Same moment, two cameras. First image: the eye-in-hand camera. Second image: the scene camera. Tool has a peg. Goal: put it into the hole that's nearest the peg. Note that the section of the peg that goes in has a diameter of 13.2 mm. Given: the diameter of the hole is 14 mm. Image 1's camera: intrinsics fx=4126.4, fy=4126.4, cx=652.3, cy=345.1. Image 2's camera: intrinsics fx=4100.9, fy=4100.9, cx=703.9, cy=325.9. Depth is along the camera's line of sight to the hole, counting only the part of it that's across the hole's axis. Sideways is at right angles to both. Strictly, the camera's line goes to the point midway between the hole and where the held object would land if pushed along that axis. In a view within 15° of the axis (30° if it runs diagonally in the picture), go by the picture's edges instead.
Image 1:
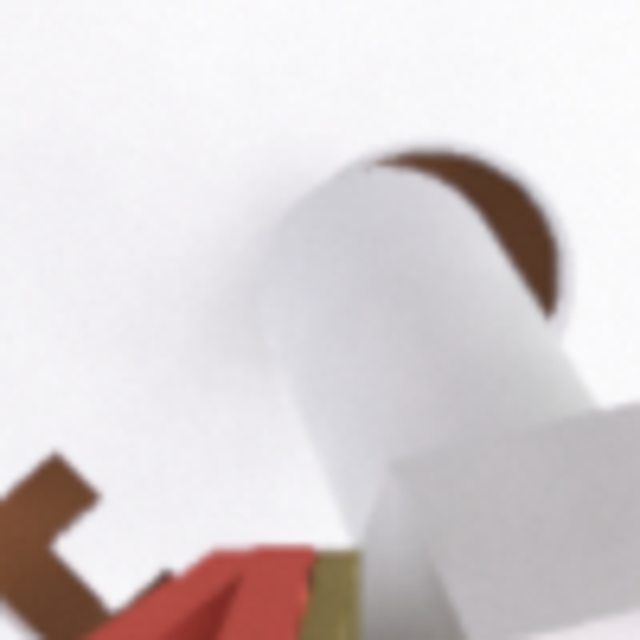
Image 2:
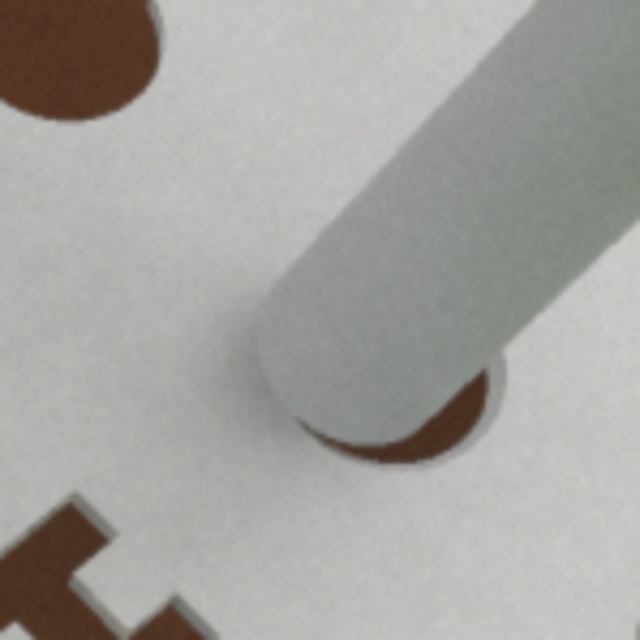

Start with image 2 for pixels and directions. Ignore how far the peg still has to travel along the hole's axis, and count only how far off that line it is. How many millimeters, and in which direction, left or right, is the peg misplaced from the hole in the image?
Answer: 2 mm, left
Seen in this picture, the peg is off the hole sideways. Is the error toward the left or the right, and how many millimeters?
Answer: Toward the left, 2 mm
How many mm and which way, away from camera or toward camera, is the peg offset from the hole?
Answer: 1 mm toward the camera.
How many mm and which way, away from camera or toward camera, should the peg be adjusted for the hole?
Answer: 1 mm away from the camera.
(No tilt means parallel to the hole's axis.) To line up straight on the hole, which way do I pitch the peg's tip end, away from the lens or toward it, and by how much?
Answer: Away from the lens, 5°
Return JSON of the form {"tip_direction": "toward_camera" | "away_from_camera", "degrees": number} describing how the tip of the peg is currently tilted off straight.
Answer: {"tip_direction": "toward_camera", "degrees": 5}
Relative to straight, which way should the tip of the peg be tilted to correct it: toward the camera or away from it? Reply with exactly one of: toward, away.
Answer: away
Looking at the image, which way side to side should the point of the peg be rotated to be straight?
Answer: Right
